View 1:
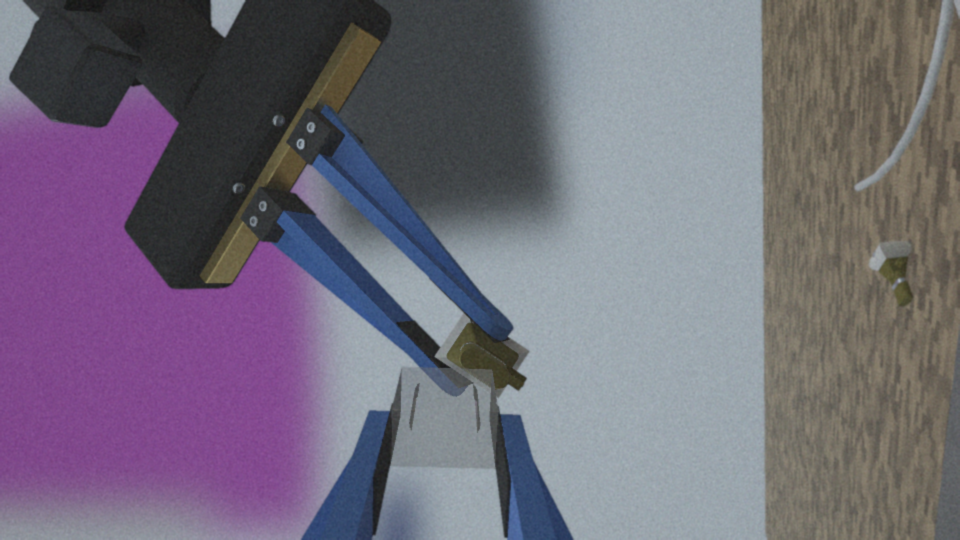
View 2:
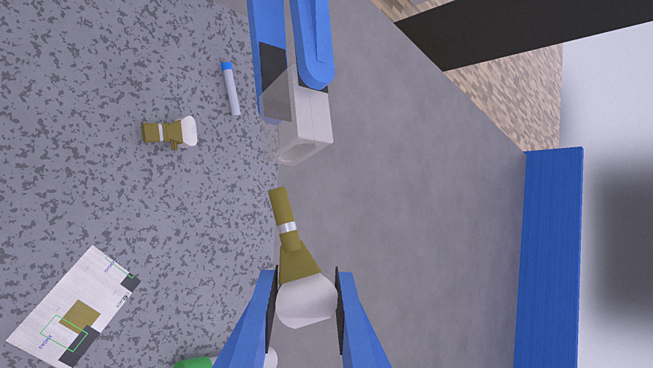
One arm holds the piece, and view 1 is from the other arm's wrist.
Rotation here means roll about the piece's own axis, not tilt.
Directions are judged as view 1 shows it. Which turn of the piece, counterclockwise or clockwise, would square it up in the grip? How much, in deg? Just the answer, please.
clockwise, 3 degrees
